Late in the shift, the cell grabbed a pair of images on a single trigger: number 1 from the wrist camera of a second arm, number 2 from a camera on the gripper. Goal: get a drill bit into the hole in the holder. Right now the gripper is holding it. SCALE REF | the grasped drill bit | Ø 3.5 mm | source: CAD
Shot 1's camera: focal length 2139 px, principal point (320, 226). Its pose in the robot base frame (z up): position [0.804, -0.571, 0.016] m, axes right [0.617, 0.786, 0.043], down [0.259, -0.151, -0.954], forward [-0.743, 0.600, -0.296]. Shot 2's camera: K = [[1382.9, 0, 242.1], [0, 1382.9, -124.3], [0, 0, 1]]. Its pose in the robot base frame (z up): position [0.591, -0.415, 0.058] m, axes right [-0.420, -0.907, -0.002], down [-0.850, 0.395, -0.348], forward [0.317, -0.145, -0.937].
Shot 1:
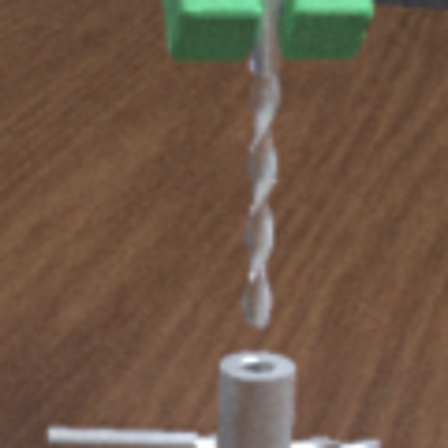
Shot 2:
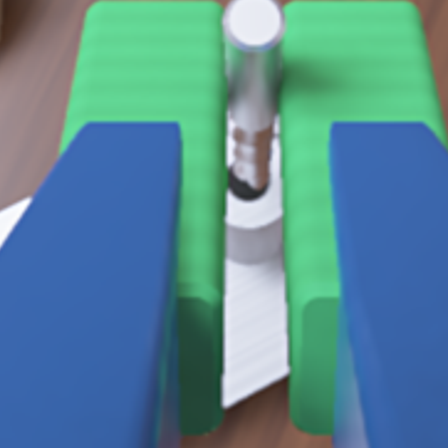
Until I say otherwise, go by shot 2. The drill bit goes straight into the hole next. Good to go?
Yes. It's lined up and straight, so slide it straight in.
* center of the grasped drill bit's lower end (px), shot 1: (255, 322)
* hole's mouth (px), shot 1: (257, 366)
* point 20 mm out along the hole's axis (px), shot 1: (262, 209)
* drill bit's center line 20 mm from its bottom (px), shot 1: (261, 164)
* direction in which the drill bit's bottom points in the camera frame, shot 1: [-0.05, 0.95, 0.30]
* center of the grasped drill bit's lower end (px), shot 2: (252, 172)
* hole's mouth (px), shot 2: (248, 178)
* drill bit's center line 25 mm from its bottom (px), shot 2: (253, 123)
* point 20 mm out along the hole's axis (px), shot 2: (249, 144)
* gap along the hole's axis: 5.6 mm
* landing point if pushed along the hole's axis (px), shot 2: (252, 180)
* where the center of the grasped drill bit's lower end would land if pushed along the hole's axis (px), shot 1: (253, 365)
